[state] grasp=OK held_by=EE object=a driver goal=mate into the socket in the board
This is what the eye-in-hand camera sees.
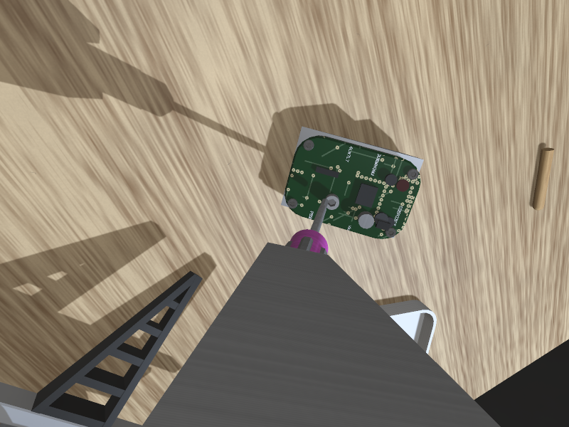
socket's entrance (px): [331, 202]
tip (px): [325, 201]
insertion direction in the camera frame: [0.15, -0.25, 0.96]
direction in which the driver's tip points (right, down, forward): [0.23, -0.34, 0.91]
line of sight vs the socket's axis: 13 degrees
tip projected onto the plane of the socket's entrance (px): [325, 200]
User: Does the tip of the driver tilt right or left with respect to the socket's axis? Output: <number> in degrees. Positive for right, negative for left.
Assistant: +5
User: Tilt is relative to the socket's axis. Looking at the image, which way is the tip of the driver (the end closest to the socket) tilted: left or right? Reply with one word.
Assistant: right
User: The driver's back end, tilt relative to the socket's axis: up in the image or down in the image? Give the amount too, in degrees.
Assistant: 6 degrees down
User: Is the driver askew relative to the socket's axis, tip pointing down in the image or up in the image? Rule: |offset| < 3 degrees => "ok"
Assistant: up
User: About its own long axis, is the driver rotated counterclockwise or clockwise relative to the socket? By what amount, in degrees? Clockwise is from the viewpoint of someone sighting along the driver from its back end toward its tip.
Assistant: Can't tell exactly from this view: somewhere between 28 degrees clockwise and 5 degrees counterclockwise. I'd look again from closer, or from another side.
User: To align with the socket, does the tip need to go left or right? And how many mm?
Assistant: 3 mm right
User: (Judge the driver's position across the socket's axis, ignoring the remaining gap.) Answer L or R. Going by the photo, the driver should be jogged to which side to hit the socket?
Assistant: R
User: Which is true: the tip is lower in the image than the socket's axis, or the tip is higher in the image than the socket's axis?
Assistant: higher
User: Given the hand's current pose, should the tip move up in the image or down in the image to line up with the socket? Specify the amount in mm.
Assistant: 1 mm down
